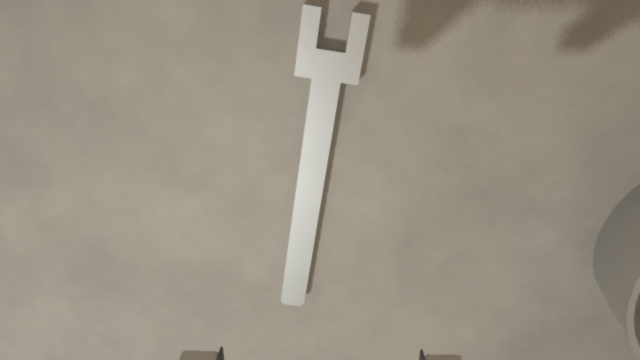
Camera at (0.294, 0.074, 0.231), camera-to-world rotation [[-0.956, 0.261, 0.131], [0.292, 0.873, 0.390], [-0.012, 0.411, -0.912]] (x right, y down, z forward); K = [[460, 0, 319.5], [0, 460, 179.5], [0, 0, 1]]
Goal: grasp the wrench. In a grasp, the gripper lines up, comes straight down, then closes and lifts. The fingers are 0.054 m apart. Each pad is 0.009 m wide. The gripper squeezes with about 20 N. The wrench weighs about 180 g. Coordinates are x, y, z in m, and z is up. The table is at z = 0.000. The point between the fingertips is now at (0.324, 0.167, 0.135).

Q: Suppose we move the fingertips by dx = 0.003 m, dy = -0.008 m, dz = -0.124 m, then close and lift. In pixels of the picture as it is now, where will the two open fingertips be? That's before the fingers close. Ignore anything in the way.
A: (261, 166) and (365, 167)

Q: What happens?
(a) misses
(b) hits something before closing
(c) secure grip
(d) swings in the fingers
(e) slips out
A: a
